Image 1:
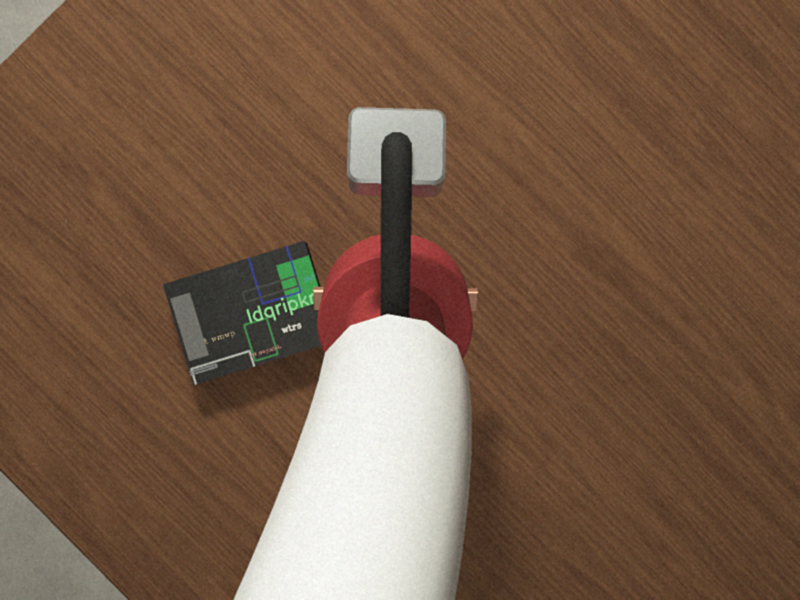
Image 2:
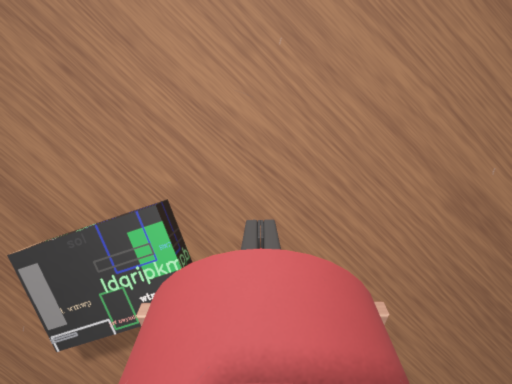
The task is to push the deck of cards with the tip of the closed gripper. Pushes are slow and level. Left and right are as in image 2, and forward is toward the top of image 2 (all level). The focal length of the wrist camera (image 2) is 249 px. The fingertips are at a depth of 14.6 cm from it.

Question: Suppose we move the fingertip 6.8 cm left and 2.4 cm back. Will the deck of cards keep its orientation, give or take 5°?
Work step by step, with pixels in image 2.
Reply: The push goes from (260, 226) to (148, 264).
In image 2, it goes mostly left.
The center of mass is at (112, 274). Projected to the push's height, it's at (109, 277).
The push's line passes through the center of mass.
Pushing left, through the center of mass, slides it with almost no turn.
Answer: Yes
